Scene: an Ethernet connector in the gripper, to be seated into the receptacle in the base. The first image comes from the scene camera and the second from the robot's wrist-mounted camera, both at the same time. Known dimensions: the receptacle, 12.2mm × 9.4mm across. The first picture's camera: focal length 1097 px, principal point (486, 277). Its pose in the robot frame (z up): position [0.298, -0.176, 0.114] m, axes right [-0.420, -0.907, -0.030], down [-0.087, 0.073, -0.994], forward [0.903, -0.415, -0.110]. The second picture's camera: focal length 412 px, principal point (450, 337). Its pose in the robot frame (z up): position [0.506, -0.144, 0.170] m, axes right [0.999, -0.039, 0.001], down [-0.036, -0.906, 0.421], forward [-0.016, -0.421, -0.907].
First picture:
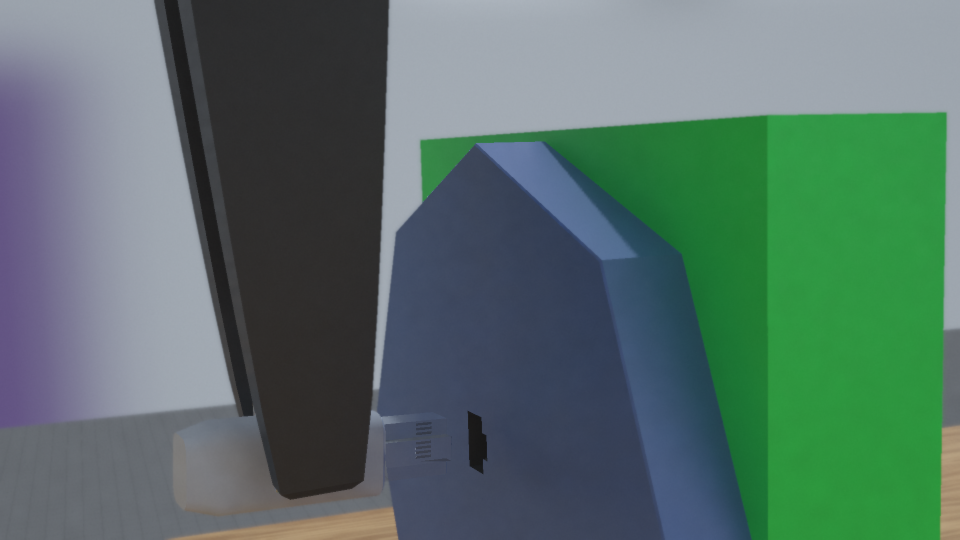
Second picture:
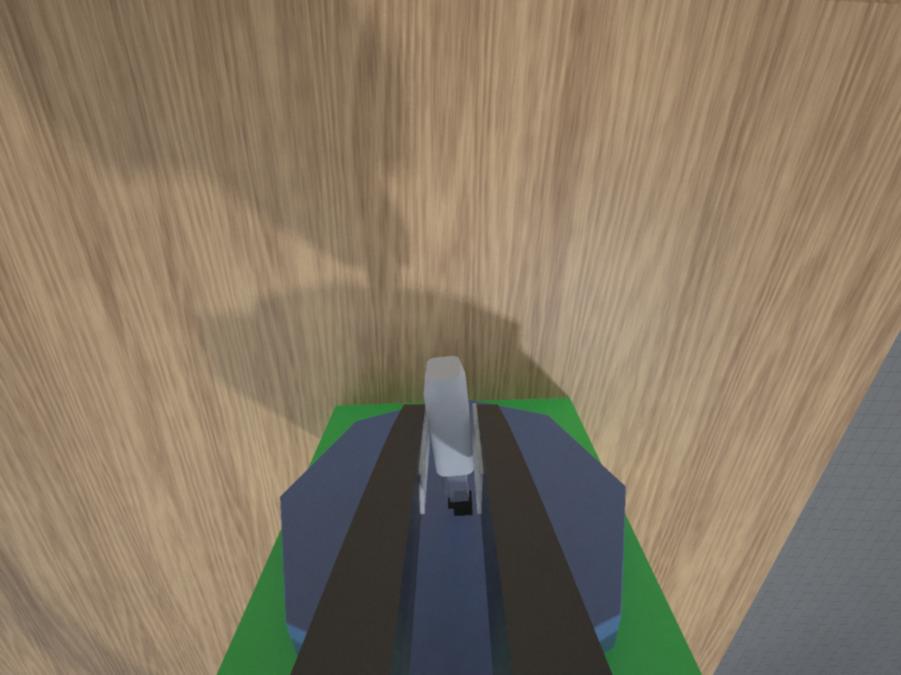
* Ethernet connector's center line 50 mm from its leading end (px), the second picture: (444, 376)
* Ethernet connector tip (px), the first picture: (440, 442)
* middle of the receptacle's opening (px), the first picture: (475, 442)
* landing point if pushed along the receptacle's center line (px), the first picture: (477, 437)
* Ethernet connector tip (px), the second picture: (459, 488)
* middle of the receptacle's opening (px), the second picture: (462, 502)
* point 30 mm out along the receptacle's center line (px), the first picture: (338, 462)
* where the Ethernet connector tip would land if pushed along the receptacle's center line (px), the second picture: (459, 505)
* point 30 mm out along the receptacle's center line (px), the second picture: (460, 439)
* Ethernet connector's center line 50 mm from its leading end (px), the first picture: (197, 469)
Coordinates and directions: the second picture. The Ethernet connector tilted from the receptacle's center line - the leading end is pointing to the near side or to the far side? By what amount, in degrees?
far side, 3 degrees
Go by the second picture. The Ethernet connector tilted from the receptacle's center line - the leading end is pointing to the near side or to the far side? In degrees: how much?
far side, 3 degrees
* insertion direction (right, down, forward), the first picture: [0.91, -0.07, 0.41]
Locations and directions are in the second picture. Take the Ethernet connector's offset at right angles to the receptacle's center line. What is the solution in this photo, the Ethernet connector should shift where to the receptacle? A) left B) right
B
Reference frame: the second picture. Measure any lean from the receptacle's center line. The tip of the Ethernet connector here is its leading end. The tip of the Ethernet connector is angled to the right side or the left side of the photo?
It is angled to the right side.
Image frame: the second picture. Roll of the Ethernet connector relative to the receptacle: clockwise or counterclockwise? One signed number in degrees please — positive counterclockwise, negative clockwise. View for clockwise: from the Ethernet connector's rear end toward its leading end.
0
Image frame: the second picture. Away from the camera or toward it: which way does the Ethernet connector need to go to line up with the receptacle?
away
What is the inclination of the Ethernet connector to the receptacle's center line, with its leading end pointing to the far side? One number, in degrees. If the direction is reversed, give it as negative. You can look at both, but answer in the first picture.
4
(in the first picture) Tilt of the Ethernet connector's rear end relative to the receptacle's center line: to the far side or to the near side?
near side
